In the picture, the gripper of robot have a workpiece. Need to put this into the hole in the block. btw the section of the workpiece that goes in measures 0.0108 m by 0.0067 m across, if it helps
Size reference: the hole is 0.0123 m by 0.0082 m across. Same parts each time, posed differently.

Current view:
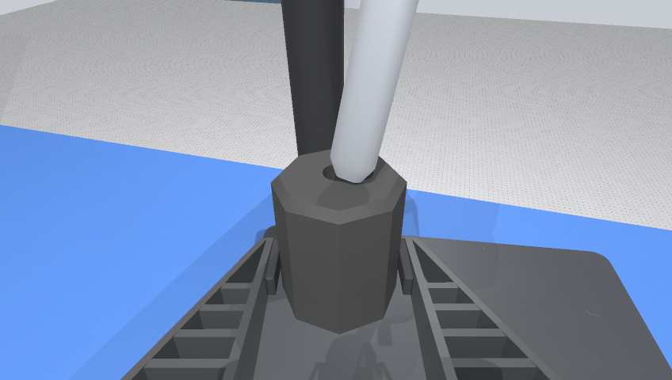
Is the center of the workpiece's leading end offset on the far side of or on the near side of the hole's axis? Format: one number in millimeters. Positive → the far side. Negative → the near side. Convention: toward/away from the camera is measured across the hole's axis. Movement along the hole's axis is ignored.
-3.6
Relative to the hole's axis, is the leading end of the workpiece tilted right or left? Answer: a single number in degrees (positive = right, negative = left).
-11
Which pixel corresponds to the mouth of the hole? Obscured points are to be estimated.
(347, 172)
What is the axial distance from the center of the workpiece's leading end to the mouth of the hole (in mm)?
0.8 mm

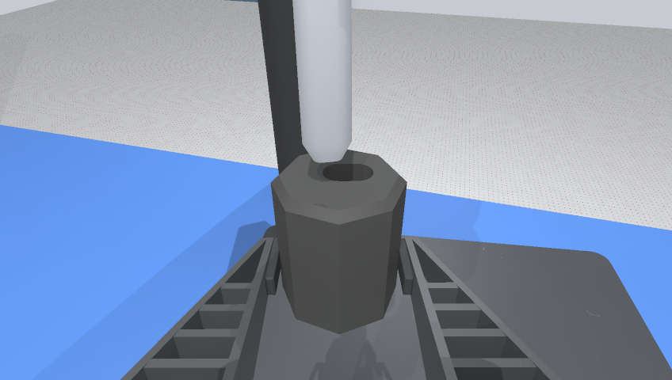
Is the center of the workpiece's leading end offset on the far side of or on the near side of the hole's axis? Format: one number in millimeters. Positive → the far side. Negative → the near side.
-5.1
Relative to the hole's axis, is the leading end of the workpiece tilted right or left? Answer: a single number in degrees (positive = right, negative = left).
1
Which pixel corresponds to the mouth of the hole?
(347, 172)
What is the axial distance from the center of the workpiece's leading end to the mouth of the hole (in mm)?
6.6 mm

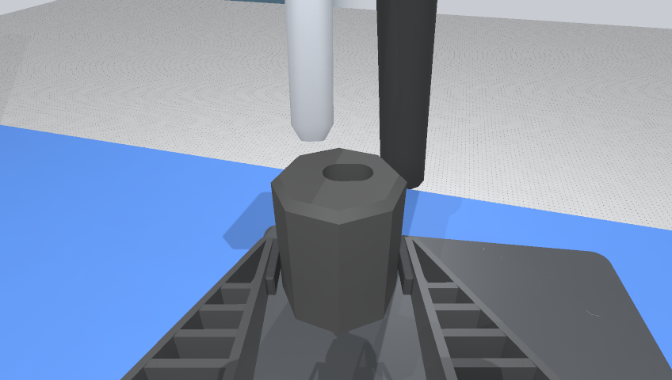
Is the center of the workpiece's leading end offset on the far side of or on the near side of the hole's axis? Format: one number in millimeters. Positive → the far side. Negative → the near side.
10.8
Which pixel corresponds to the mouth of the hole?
(347, 172)
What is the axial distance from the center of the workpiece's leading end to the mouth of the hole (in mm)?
3.6 mm
